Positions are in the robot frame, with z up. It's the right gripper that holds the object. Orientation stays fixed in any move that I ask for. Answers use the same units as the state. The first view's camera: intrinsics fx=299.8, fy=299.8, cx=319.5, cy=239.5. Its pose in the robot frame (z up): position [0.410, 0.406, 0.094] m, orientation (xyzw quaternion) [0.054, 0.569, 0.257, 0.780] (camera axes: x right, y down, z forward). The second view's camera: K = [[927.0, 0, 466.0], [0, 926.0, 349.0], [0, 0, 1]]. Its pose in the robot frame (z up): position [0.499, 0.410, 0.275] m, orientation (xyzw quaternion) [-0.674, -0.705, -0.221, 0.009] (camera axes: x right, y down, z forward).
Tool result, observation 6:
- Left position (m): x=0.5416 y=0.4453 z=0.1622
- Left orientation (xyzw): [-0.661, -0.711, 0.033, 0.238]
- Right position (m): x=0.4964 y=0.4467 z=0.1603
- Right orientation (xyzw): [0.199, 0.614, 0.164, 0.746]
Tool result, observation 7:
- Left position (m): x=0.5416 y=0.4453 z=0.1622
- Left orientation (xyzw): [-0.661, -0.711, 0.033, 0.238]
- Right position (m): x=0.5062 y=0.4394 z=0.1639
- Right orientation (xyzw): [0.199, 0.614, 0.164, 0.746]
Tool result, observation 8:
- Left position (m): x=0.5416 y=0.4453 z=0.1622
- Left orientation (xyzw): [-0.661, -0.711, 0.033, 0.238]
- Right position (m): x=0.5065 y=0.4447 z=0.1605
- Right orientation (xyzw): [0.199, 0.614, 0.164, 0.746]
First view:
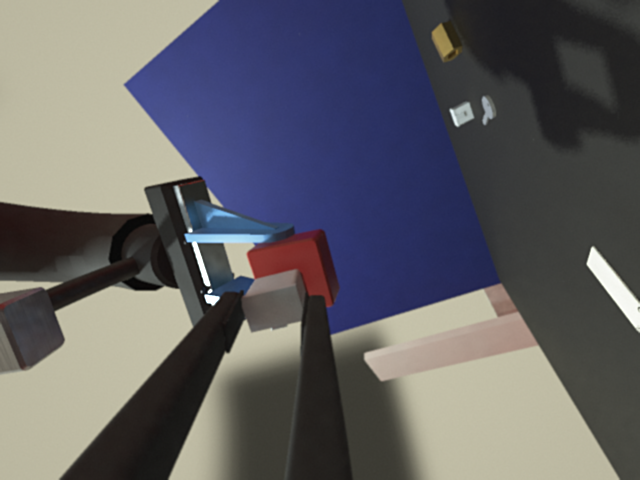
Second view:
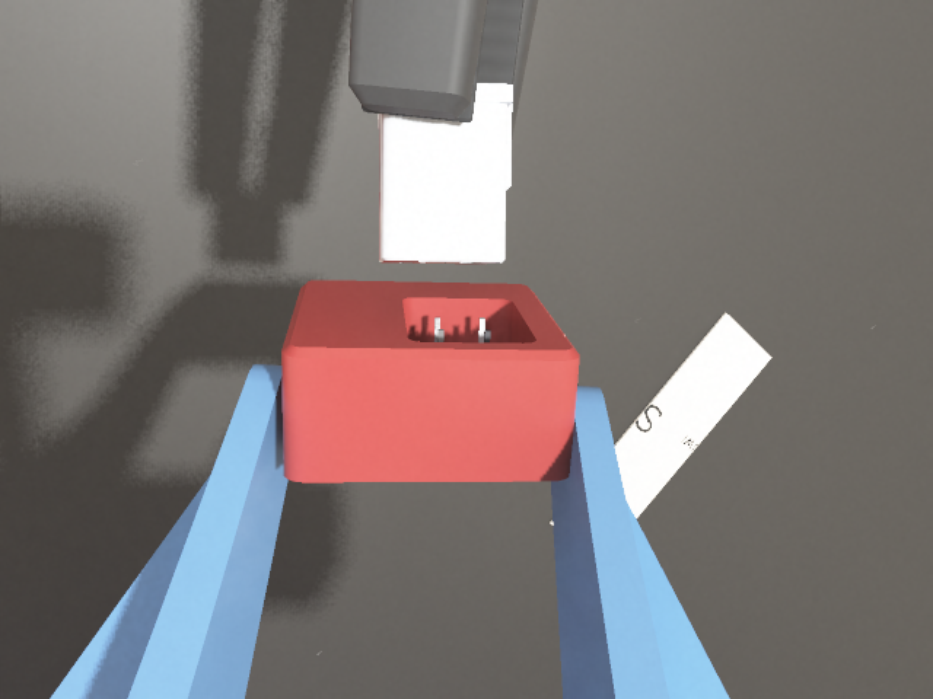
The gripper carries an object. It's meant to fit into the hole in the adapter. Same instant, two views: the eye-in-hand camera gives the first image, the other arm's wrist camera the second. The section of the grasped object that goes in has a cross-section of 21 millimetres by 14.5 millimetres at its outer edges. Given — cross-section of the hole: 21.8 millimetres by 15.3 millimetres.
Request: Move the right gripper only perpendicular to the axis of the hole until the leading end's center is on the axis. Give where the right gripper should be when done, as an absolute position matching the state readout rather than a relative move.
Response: x=0.5063 y=0.4479 z=0.1628

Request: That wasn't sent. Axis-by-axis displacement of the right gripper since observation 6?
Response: x=0.0101 y=-0.0020 z=0.0002
